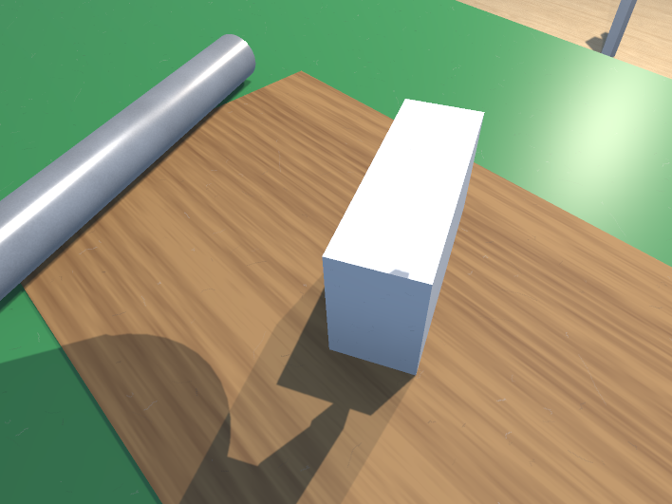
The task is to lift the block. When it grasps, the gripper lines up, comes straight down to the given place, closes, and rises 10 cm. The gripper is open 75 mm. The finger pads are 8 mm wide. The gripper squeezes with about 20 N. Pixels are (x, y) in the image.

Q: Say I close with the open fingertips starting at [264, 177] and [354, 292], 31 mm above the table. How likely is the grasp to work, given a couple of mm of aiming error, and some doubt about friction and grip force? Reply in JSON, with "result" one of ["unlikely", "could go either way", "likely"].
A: {"result": "unlikely"}
